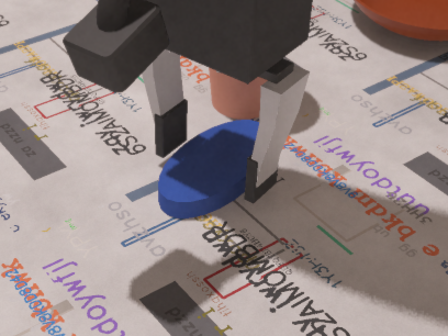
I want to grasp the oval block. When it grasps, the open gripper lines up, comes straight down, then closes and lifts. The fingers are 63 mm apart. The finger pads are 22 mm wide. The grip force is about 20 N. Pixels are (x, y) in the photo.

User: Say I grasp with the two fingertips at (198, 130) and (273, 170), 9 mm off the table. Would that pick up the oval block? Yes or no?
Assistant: Yes
